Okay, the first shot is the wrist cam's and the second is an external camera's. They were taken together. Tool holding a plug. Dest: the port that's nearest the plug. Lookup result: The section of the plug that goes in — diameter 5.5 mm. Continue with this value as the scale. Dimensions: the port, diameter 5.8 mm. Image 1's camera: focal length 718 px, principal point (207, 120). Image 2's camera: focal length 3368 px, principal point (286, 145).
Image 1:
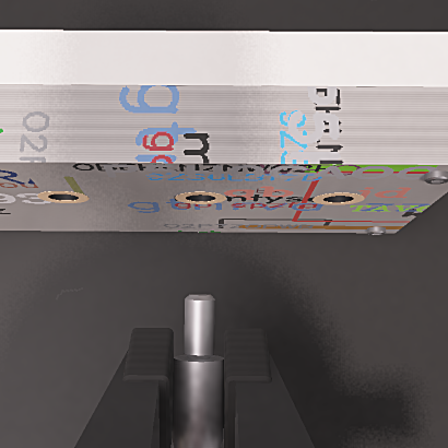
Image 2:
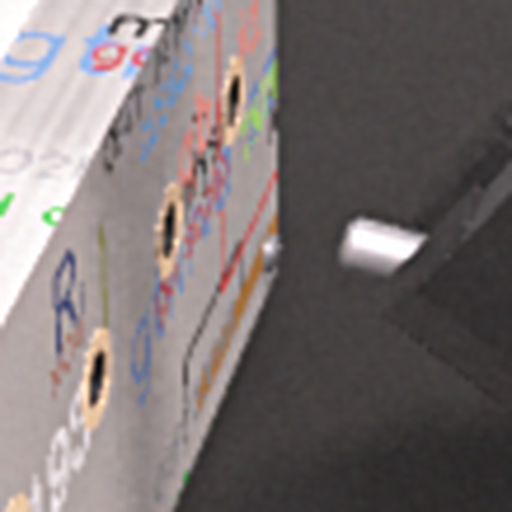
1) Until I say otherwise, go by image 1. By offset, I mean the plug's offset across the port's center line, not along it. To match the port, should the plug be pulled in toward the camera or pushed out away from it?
Pushed out

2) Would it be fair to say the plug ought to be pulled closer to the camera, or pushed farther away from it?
pushed

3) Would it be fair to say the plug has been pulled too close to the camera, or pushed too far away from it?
pulled

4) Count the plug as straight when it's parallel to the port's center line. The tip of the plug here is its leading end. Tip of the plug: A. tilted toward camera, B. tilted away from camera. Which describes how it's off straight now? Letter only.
A

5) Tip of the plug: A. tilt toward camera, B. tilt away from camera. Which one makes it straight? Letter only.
B

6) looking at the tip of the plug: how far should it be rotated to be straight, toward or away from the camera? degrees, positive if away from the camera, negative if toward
+9.7°
